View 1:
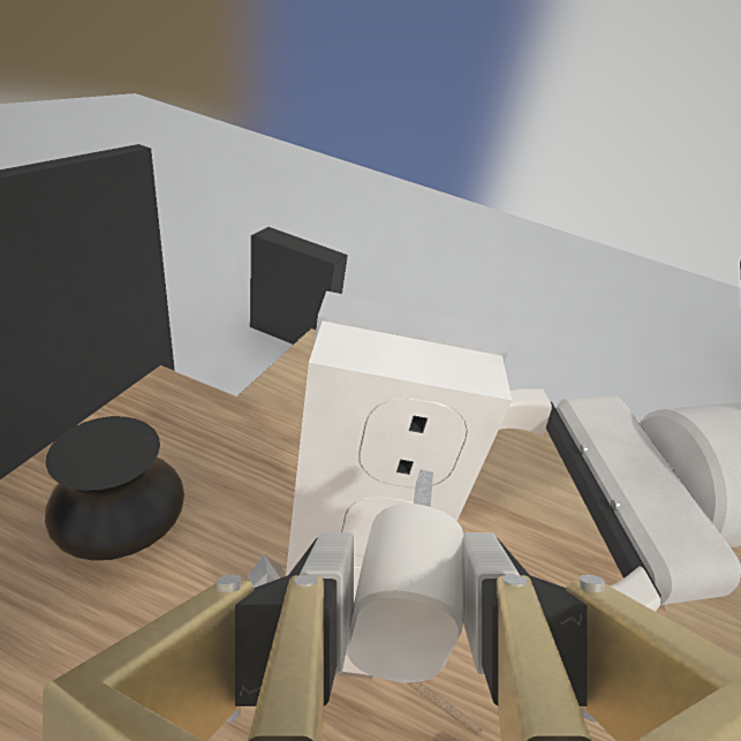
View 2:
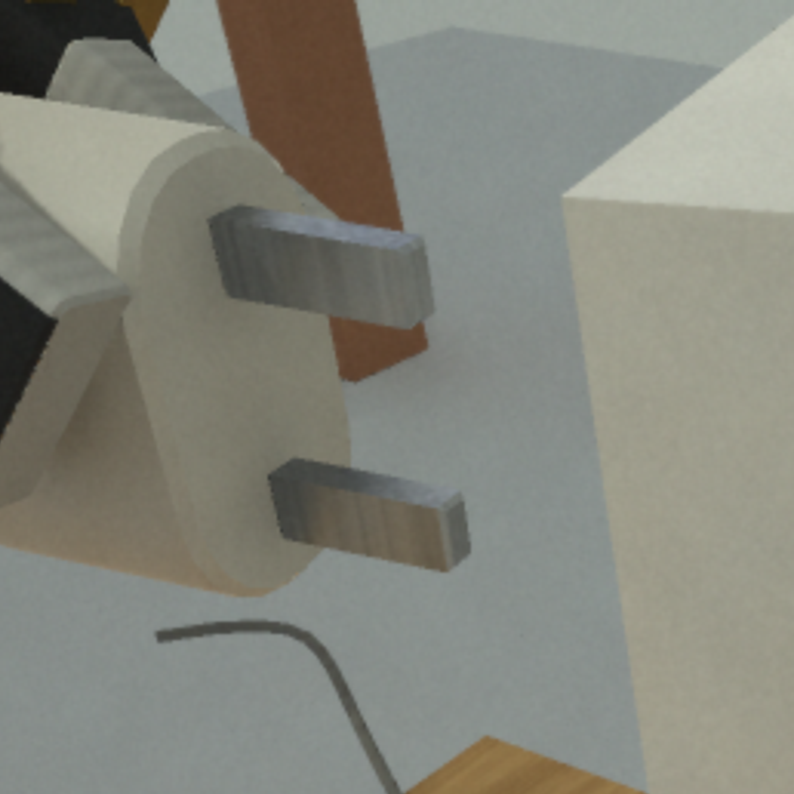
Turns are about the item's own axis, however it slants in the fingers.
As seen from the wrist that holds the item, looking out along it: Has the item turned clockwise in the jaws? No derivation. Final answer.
Yes
